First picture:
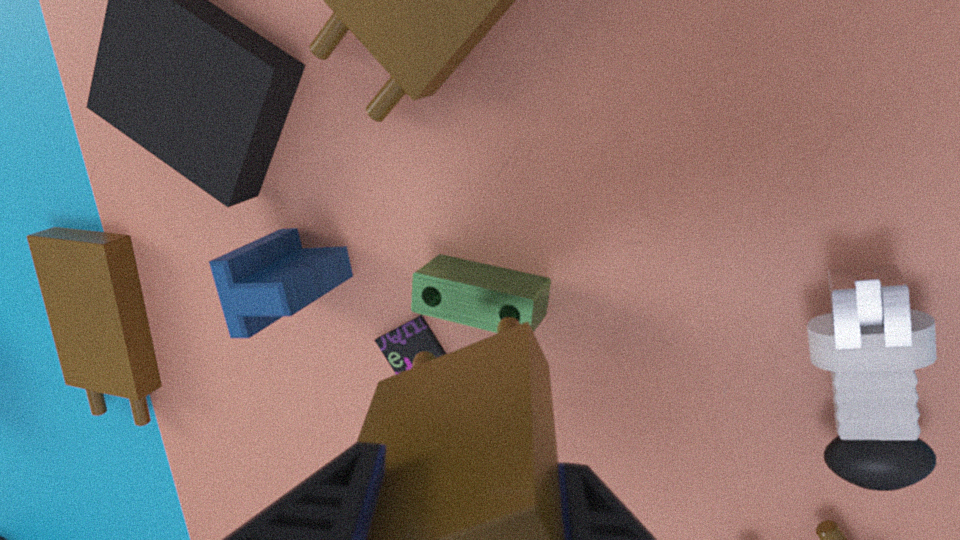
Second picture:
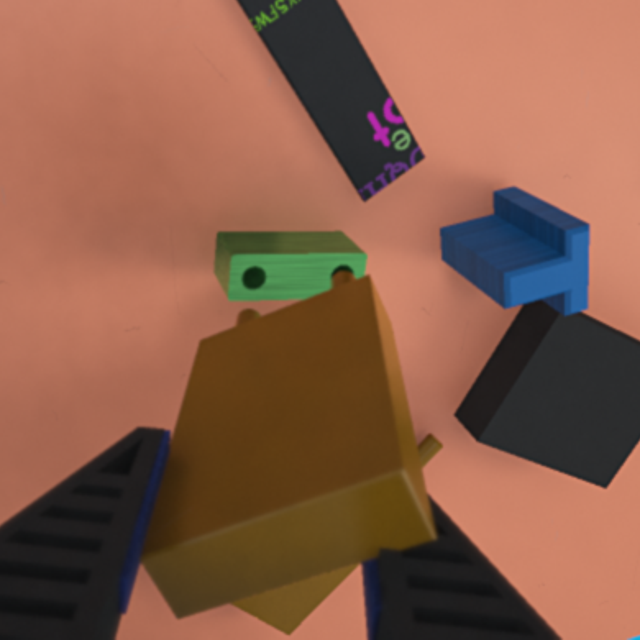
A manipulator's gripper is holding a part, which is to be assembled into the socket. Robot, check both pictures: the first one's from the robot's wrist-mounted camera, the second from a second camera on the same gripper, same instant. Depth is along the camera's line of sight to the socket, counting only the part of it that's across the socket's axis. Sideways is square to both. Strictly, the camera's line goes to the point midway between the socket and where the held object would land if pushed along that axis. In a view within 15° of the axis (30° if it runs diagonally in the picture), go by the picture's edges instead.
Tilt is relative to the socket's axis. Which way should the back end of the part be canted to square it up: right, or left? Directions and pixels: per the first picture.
It should be canted left.

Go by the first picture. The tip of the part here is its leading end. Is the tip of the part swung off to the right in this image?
No.

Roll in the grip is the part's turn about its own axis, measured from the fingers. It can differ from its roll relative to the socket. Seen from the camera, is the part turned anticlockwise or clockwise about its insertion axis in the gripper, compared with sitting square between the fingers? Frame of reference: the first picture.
Anticlockwise

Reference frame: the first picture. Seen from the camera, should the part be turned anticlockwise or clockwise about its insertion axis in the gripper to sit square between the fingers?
Clockwise

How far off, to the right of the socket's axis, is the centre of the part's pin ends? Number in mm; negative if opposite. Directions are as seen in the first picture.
7

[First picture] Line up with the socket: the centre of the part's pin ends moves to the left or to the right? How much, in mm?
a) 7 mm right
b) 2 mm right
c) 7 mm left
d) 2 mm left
c

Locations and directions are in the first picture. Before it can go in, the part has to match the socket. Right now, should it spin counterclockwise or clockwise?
clockwise

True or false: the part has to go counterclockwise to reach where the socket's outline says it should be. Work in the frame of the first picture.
False.
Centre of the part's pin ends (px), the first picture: (466, 344)
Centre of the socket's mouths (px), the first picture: (469, 305)
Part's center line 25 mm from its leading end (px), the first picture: (460, 391)
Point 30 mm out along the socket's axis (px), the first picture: (426, 349)
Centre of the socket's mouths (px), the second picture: (298, 277)
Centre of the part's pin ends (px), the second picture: (296, 301)
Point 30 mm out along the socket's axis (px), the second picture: (338, 326)
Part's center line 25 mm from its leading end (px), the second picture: (293, 351)
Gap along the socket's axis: 19 mm
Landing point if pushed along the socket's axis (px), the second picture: (274, 271)
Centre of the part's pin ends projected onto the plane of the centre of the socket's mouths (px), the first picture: (491, 316)

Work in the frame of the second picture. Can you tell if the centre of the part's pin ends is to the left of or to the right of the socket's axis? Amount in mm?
7 mm left

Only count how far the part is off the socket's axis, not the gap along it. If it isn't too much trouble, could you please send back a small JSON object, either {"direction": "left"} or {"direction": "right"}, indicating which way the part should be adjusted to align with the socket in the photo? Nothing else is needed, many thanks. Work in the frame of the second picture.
{"direction": "right"}
